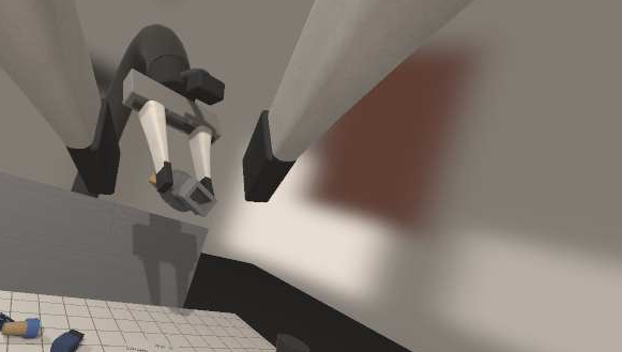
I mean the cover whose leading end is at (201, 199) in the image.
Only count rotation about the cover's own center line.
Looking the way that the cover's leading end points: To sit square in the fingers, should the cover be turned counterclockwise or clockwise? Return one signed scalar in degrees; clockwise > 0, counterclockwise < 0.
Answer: 22
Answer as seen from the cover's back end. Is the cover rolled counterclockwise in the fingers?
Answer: yes
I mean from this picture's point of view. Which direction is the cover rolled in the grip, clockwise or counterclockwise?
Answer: clockwise
